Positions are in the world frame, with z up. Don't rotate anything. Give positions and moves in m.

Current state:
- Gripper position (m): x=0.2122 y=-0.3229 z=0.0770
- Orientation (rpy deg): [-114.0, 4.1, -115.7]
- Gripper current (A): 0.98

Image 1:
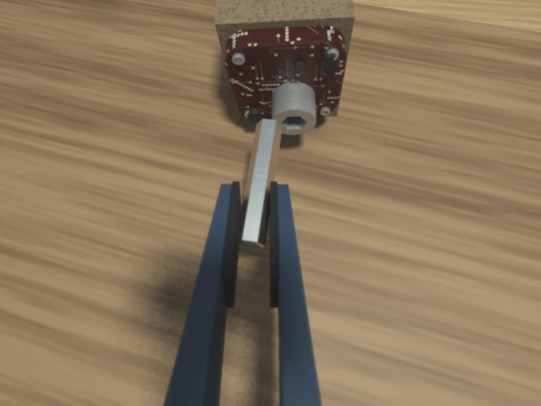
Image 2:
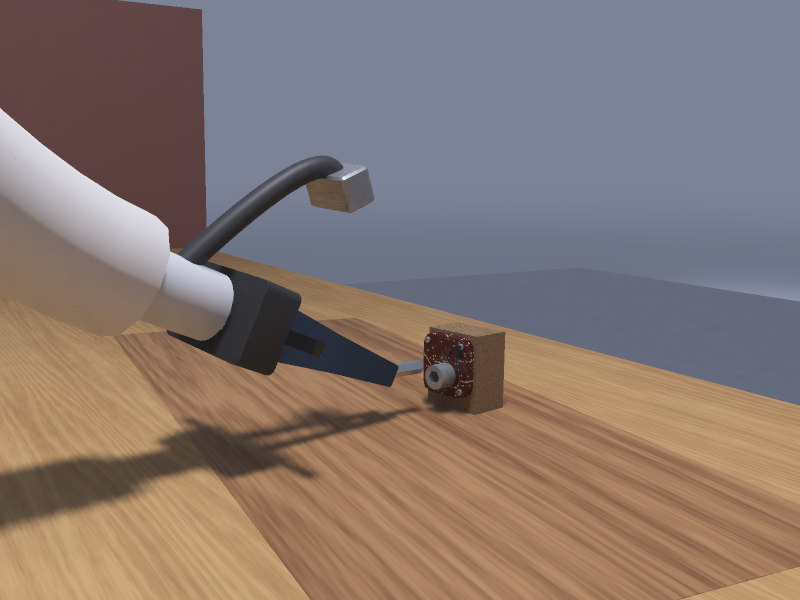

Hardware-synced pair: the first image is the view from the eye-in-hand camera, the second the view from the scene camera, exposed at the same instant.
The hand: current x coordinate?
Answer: 0.2122 m
